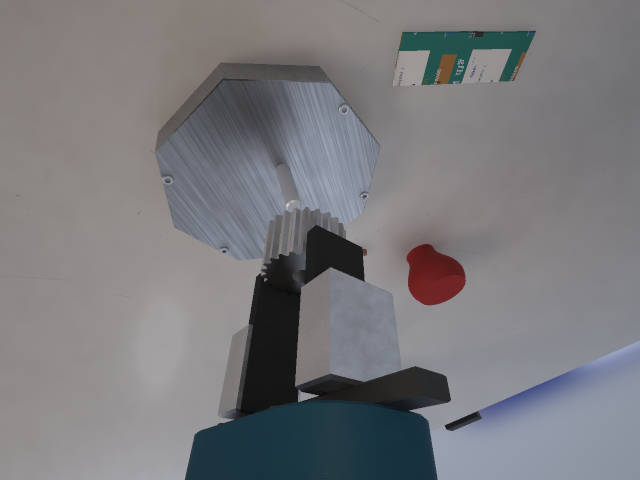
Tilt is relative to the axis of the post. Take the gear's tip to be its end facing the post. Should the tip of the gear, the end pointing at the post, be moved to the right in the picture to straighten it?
No
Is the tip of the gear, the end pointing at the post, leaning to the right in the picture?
Yes
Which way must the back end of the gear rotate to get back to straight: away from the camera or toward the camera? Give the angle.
Toward the camera, 4°
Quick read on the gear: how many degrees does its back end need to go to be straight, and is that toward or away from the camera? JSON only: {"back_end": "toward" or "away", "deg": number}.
{"back_end": "toward", "deg": 4}
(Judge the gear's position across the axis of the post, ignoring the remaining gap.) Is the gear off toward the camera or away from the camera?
toward the camera
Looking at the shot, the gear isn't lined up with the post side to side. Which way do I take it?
Left
